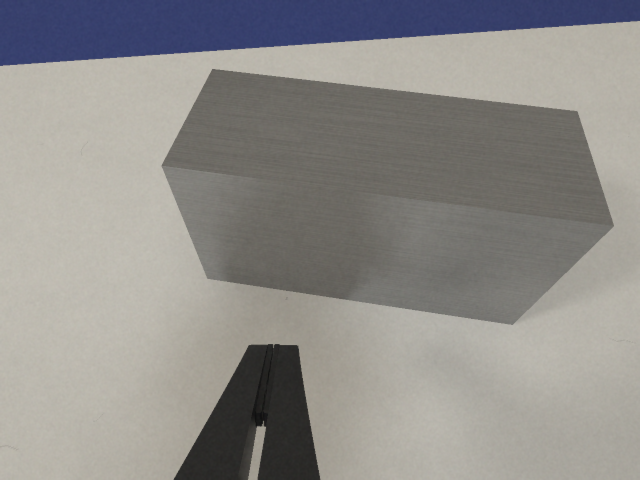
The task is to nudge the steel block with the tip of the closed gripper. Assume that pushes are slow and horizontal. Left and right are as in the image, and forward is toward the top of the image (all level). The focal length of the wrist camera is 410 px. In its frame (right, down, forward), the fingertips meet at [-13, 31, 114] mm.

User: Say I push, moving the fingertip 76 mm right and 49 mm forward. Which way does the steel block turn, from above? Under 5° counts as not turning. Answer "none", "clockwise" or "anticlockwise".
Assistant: anticlockwise

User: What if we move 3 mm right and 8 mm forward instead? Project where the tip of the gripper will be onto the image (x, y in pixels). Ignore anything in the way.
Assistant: [287, 323]

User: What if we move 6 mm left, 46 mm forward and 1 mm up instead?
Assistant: [266, 218]
